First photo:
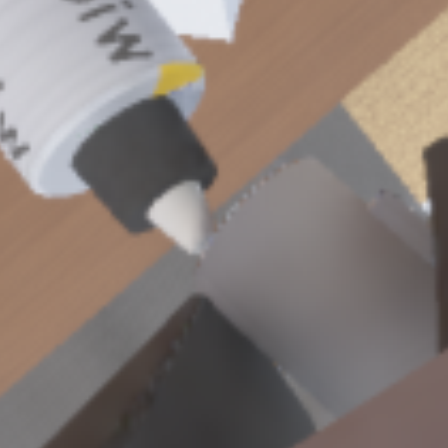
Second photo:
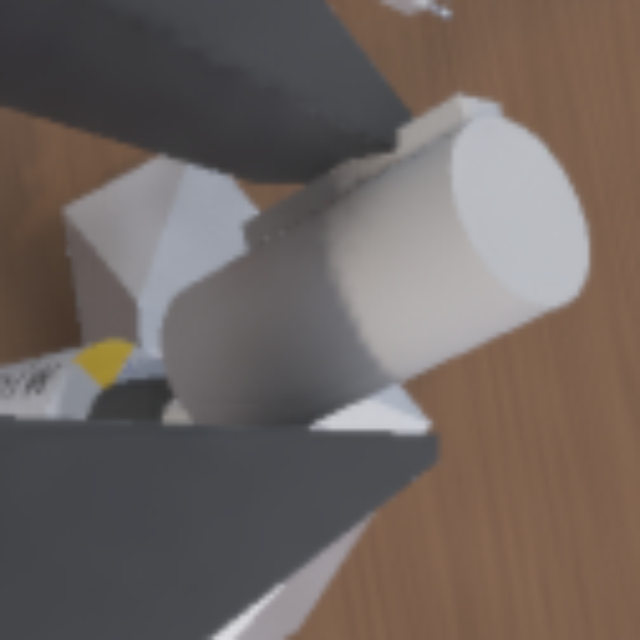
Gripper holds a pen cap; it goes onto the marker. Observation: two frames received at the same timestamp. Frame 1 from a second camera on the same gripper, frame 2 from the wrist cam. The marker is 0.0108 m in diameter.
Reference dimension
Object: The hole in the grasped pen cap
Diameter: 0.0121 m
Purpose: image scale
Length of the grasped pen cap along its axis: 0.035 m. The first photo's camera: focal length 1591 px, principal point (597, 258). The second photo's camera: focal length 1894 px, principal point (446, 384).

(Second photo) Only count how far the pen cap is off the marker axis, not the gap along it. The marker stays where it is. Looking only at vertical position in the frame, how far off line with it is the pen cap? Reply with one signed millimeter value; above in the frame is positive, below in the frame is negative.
+4.6 mm
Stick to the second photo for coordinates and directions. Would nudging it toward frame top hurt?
Yes
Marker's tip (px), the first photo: (206, 243)
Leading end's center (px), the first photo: (256, 224)
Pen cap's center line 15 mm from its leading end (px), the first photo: (379, 334)
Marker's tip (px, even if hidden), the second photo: (223, 419)
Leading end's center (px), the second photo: (228, 365)
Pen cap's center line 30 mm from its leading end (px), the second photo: (471, 237)
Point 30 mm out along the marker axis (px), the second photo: (483, 367)
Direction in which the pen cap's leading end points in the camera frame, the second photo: [-0.71, 0.33, 0.62]
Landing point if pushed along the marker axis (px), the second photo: (216, 368)
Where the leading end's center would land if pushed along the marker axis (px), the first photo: (245, 210)
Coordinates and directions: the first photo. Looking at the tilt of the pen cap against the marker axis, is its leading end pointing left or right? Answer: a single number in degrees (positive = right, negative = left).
-10
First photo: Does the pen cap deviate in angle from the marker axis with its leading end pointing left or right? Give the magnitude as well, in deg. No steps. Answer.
Left, 10°
